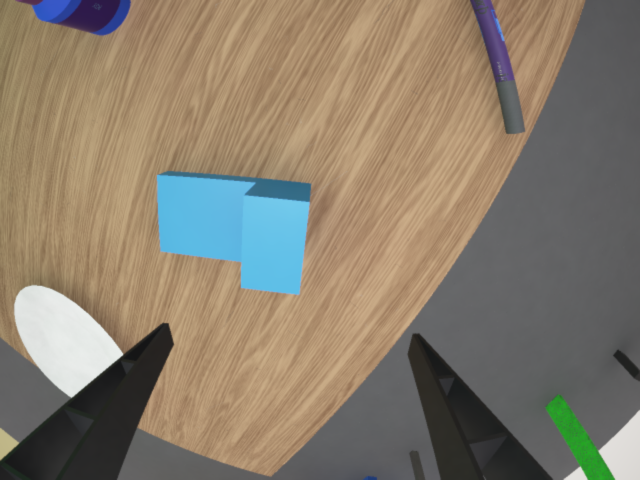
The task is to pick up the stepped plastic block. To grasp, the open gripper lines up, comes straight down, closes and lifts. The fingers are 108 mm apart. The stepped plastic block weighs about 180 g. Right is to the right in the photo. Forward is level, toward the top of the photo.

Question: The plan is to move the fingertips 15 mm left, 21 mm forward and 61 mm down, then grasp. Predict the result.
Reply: The fingers miss it, and close on air.

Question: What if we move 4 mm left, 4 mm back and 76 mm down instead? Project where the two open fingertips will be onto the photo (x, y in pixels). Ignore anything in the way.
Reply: (211, 268) and (374, 273)

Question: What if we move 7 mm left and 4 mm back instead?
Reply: (160, 338) and (393, 351)

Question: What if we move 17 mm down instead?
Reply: (183, 313) and (401, 322)

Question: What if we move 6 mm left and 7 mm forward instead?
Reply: (155, 321) and (397, 333)

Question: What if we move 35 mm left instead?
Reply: (111, 326) and (330, 347)

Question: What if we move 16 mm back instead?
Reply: (180, 360) and (404, 369)

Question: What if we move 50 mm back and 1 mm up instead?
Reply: (195, 405) and (394, 414)

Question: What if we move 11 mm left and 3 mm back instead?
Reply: (153, 337) and (386, 350)
